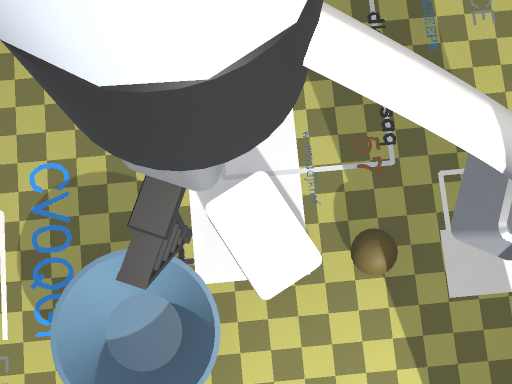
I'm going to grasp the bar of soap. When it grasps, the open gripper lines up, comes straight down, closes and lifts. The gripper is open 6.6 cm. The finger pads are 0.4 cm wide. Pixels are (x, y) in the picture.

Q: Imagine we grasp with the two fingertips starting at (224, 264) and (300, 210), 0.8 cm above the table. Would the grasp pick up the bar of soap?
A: Yes
